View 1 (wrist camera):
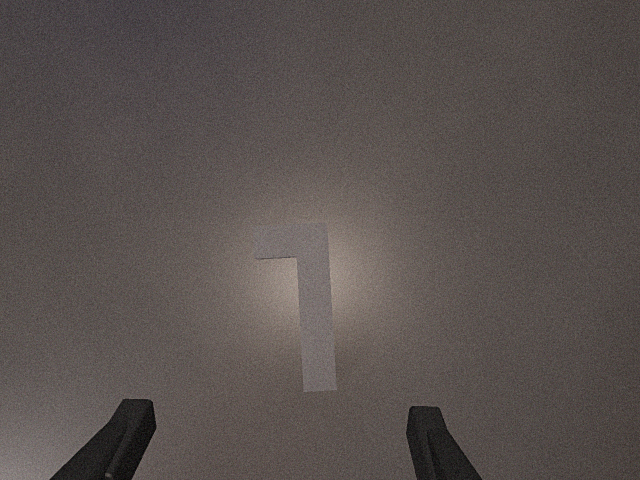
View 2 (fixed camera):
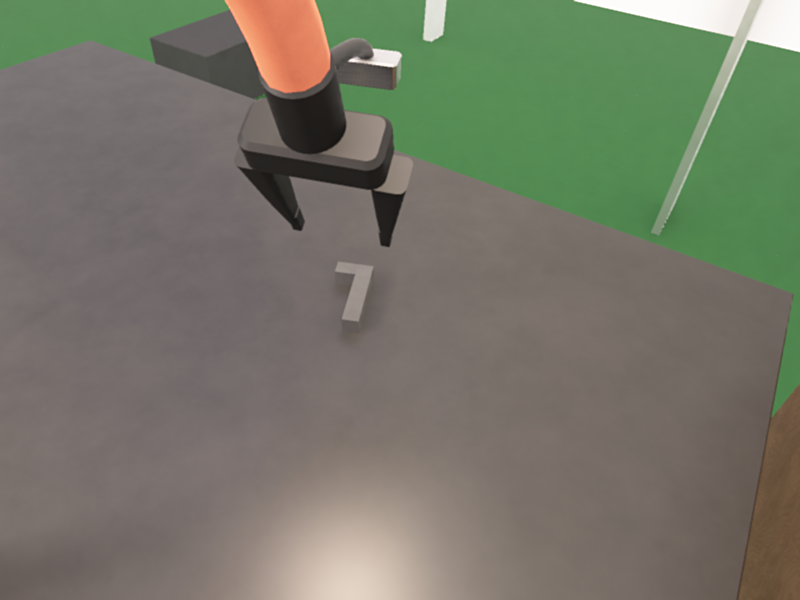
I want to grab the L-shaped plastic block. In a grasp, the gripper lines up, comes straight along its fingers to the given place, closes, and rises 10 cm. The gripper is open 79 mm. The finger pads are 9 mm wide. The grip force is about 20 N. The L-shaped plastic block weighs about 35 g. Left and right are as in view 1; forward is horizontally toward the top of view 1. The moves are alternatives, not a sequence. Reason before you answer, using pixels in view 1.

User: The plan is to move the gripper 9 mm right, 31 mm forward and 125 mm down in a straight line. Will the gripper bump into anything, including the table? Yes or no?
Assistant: Path of the gripper's tip: [281, 417] to [313, 294]
Height above the table: 116 mm to -9 mm
After 119 mm, a finger hits the table at [232, 305].
Answer: Yes

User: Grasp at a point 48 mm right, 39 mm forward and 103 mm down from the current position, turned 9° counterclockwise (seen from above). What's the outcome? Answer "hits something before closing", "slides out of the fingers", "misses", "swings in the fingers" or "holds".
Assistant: Open fingertips: [312, 292] and [449, 274]
Their height above the table: 13 mm
Way in: a finger hits the L-shaped plastic block at [299, 309].
Answer: hits something before closing
